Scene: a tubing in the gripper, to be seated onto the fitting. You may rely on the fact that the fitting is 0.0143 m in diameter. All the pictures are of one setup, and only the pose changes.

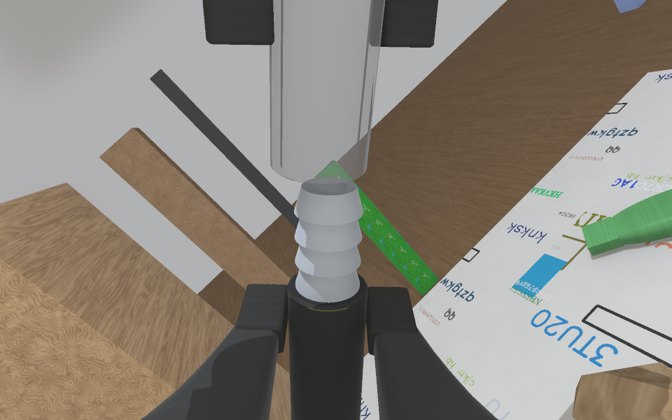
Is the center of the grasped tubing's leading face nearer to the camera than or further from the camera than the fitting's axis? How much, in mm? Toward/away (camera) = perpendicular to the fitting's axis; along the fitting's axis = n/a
1.5 mm nearer

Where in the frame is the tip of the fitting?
[329, 185]

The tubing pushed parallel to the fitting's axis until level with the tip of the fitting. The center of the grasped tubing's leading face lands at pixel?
[318, 188]

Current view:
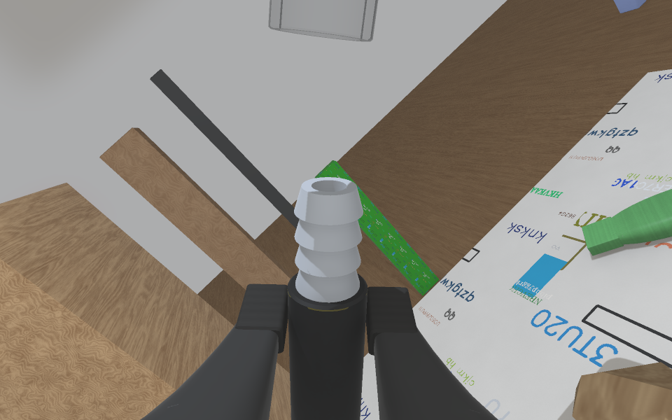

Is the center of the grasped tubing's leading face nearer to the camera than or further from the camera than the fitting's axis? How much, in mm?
0.9 mm further

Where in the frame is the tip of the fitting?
[329, 185]

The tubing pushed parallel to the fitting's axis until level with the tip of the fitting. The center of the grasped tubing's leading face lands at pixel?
[319, 184]

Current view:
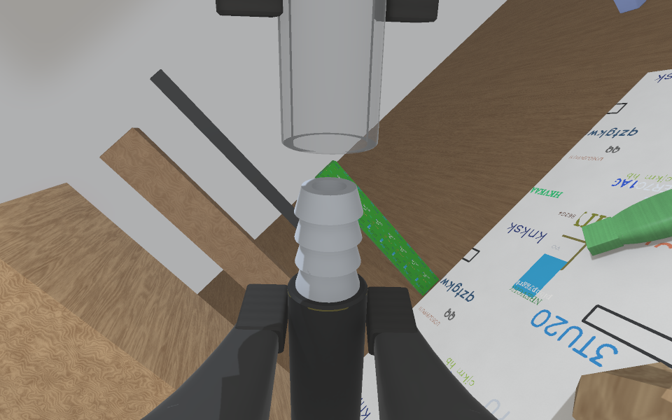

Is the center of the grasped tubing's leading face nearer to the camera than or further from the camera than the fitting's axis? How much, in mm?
0.0 mm

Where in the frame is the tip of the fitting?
[329, 185]

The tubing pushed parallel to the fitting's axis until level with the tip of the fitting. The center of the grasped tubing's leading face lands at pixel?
[329, 185]

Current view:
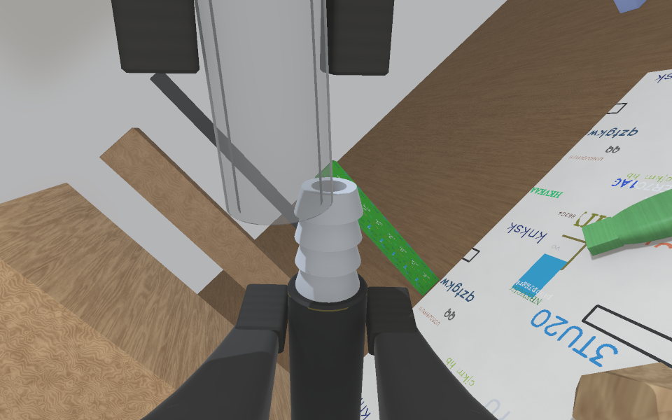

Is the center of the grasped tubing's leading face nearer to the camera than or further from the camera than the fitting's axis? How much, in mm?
10.9 mm nearer

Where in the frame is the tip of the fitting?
[329, 185]

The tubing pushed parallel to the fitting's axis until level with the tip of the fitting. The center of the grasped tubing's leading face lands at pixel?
[280, 206]

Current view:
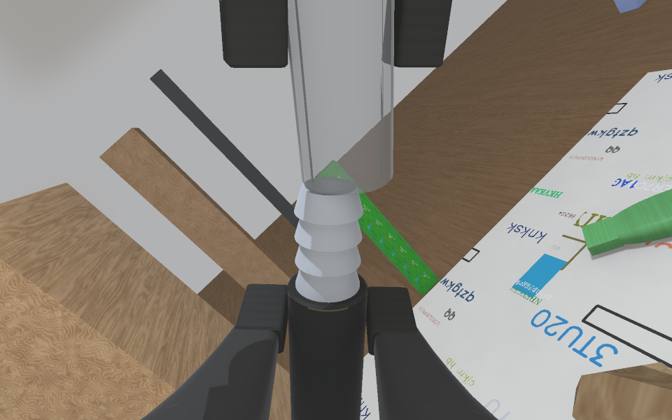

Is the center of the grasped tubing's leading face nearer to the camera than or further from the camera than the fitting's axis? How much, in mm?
2.0 mm further

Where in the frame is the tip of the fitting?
[329, 185]

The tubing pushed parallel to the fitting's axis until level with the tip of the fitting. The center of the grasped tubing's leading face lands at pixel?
[347, 183]
